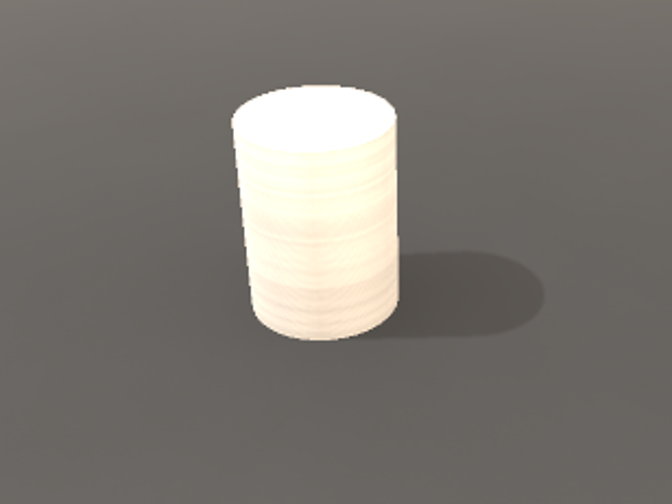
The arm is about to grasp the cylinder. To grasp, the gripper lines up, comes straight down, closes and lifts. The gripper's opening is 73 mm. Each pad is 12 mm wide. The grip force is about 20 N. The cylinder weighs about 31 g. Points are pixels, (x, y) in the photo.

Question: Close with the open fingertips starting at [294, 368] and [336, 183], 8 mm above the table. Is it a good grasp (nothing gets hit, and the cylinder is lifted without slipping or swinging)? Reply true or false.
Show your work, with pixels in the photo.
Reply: Way in: clear.
The fingers overlap it by 35 mm from their tips.
Width at the pads: 31 mm
Once gripped, the pads press on it head-on.
Weight: about 31 g
Center of mass: [320, 211], 1 mm horizontally from the middle of where it's gripped
The pads can hold that.
Answer: true
